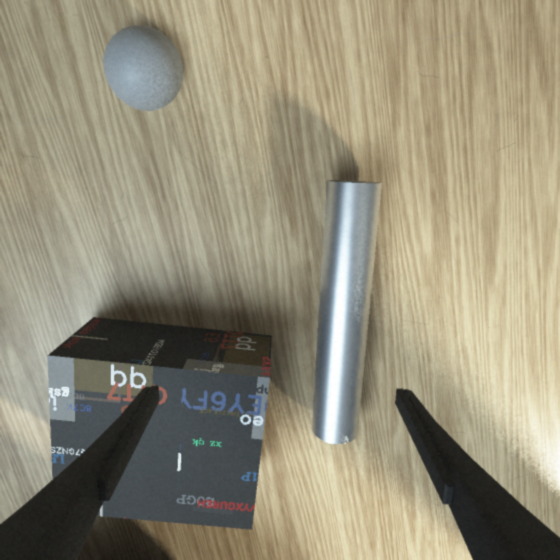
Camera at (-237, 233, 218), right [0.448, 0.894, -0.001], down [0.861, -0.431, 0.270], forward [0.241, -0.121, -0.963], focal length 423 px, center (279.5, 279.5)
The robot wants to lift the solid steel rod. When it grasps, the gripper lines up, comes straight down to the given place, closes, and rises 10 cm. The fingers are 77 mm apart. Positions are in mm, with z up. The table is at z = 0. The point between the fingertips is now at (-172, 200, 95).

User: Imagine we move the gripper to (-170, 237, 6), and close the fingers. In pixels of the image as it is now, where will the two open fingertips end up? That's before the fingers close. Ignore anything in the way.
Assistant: (269, 277) and (418, 279)

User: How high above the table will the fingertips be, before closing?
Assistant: 6 mm

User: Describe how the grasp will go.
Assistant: It's held firmly, and lifts cleanly.

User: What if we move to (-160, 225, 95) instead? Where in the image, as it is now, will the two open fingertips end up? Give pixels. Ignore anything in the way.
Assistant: (243, 390) and (479, 392)

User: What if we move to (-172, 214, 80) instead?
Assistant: (206, 354) and (422, 356)

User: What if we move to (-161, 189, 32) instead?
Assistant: (186, 350) and (347, 352)
